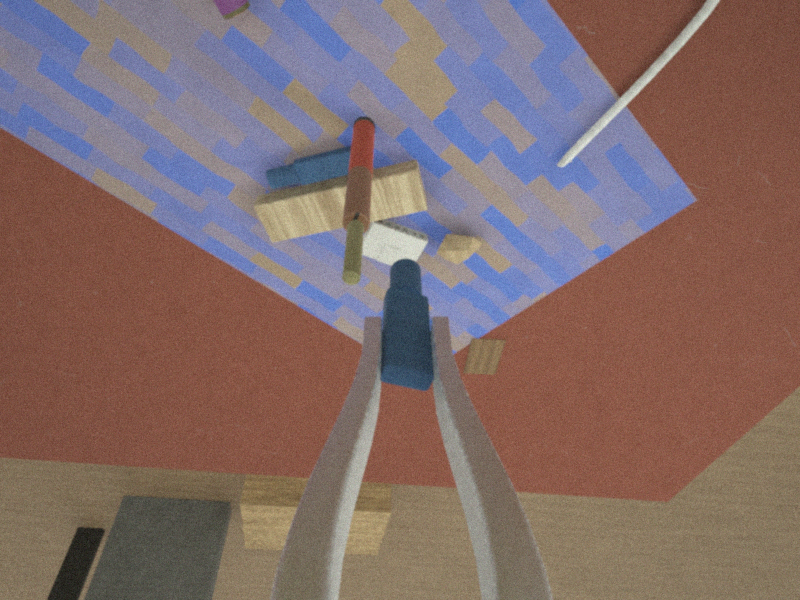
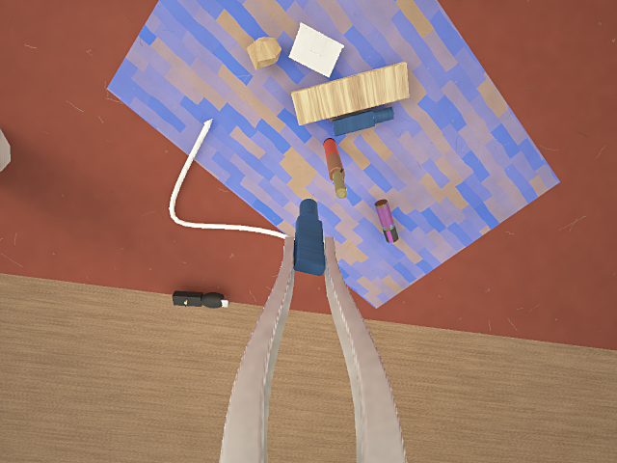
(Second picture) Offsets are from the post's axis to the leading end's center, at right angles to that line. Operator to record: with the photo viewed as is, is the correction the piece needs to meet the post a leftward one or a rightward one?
Rightward

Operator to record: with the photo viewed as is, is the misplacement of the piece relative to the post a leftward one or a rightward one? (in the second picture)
Leftward

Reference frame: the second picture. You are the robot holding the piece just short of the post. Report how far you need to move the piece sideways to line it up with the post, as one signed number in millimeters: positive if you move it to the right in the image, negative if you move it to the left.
+21.8 mm

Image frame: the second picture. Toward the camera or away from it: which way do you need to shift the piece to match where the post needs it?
Toward

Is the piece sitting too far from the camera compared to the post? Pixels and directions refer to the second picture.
Yes

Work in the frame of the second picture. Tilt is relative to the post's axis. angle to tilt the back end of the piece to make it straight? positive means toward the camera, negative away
+8°

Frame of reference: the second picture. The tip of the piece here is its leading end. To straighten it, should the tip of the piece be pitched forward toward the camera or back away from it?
The tip should be pitched back away from the camera.
